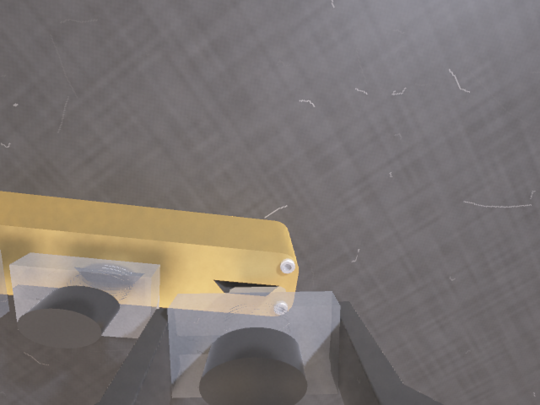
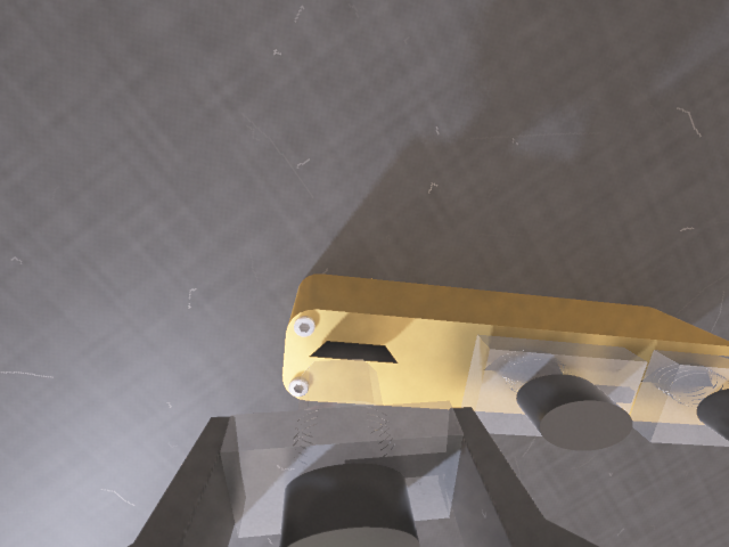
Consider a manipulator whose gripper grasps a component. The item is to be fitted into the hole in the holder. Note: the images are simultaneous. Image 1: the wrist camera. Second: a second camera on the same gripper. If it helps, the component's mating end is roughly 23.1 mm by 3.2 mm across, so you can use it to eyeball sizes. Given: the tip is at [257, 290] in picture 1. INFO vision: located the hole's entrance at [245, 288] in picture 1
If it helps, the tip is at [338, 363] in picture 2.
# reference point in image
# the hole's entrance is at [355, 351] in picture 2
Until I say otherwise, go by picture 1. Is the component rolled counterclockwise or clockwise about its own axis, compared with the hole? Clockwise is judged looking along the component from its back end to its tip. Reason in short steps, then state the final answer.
Across its tip, its midline runs from [235, 290] to [279, 289]
Matched to the hole, that would run from [235, 287] to [279, 292]
So it's rolled about 7° counterclockwise
Final answer: Counterclockwise
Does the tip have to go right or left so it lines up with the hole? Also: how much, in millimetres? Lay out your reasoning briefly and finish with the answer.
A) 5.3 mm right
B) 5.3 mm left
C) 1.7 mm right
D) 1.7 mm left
Tip at [257, 290], hole at [245, 288]
Gap along the axis ≈ 3.9 mm
Pushed straight in, it lands at [257, 284]
Its miss has a component of 11.9 px right
Scale that way ≈ 2.26 px/mm
Offset = 11.9 / 2.26 = 5.3 mm
Final answer: B
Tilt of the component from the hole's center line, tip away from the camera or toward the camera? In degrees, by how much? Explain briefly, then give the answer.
Tip at [257, 290]
50 mm back along its center line: [254, 375]
If it were straight, that would be at [257, 403]
The difference has a component of 25.2 px toward the camera
At about 3.06 px/mm, that's 25.2 / 3.06 = 8.2 mm
Its back end leans asin(8.2 / 50) = 9° that way, so its tip points away from the camera
Final answer: 9° away
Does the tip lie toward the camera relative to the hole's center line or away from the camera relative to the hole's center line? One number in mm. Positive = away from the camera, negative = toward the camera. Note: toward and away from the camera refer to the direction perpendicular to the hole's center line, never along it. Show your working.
Picture 1: tip at [257, 290], hole at [245, 288]
Picture 2: tip at [338, 363], hole at [355, 351]
Let g be the gap along the axis, d the offset away from picture 1's camera, and s the offset to the right in picture 1
s ≈ 5.3 mm
In picture 1 it looks 0.3 mm out along the axis: 0.55 g + 0.83 d - 0.03 s = 0.3
In picture 2 it looks 2.9 mm out along the axis: 0.46 g - 0.87 d - 0.14 s = 2.9
Solving: g = 4.0 mm, d = -2.1 mm
Final answer: -2.1
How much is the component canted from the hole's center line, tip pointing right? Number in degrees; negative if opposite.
1
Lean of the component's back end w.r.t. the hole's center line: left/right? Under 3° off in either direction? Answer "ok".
ok
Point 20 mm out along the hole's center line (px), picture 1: [243, 319]
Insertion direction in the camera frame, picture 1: [-0.04, -0.28, 0.96]
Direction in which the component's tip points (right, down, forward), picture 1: [-0.02, -0.12, 0.99]
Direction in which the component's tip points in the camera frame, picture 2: [-0.10, -0.43, 0.90]
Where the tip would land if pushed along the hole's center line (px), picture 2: [338, 357]
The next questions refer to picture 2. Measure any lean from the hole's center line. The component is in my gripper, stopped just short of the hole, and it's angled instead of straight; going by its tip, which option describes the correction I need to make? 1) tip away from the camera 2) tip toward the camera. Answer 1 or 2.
1
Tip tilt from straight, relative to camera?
10° toward the camera.
